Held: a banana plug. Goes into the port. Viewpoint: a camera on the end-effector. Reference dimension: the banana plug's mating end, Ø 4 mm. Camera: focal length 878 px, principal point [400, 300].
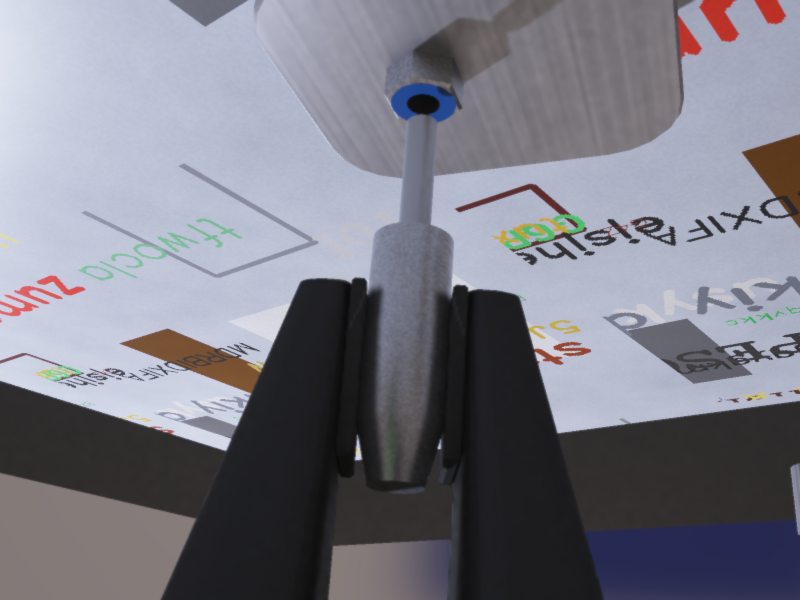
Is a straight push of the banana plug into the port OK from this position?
Yes. It's lined up and straight, so push it straight in.
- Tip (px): [422, 120]
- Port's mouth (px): [423, 104]
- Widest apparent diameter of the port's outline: 33 px
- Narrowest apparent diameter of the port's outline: 20 px
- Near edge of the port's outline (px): [424, 93]
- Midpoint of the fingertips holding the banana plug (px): [409, 299]
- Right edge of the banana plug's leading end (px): [433, 120]
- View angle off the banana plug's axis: 54.3°
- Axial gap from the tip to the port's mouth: 2 mm
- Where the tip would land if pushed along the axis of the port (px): [423, 104]
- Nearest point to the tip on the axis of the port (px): [422, 119]
